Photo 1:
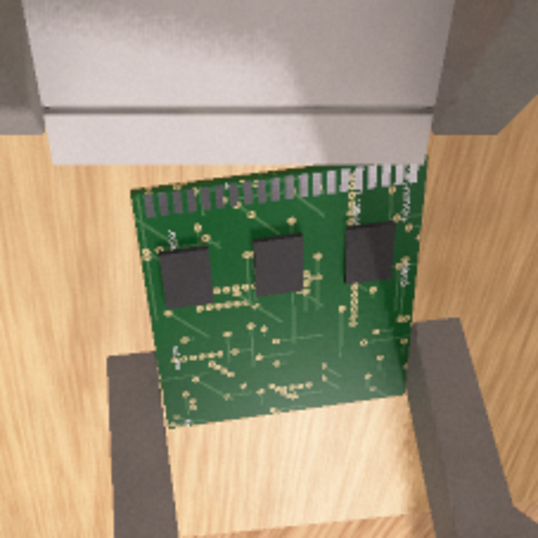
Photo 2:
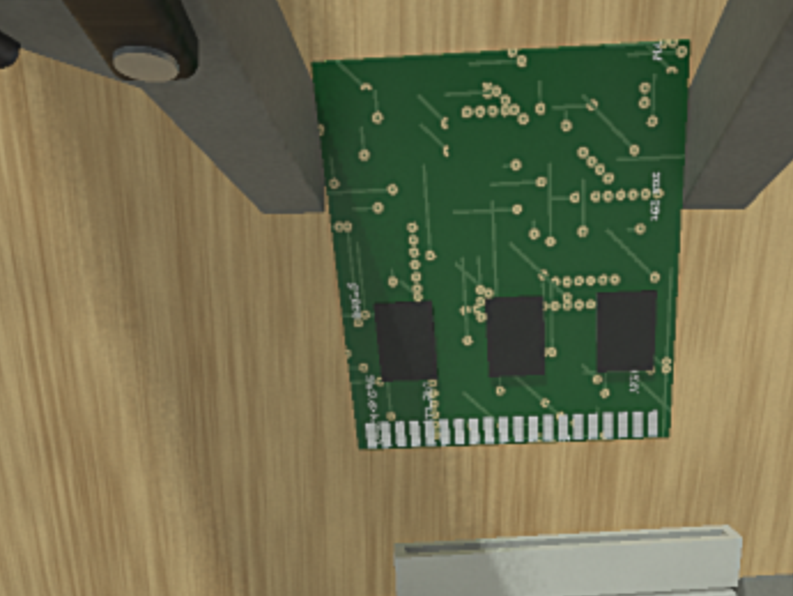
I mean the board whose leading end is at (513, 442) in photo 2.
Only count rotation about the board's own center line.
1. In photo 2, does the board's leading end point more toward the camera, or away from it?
away

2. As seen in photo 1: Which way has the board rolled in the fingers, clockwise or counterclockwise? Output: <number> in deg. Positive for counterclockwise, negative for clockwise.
0

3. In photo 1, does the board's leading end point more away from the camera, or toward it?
toward

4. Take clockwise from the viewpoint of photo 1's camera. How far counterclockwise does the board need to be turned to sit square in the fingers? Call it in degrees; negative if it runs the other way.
0
